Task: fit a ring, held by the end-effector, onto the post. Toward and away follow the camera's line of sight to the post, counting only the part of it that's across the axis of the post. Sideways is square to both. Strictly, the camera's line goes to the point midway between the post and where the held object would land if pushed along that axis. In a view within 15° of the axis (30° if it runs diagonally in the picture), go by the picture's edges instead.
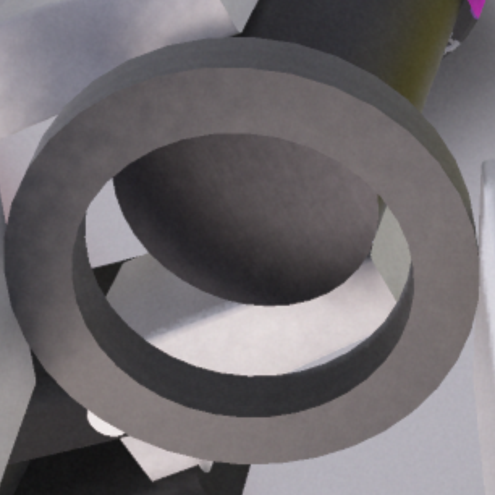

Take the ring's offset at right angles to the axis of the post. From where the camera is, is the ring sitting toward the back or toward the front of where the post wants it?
front
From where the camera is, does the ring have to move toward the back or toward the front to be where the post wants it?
back
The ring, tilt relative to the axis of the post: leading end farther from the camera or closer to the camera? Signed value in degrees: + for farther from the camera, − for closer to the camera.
+8
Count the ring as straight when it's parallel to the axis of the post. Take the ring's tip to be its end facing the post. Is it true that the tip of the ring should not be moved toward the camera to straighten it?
No
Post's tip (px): (243, 195)
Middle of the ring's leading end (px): (249, 246)
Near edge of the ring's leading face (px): (344, 58)
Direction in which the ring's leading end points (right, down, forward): [-0.02, -0.55, 0.84]
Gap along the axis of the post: 0.8 cm
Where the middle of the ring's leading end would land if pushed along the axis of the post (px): (275, 195)
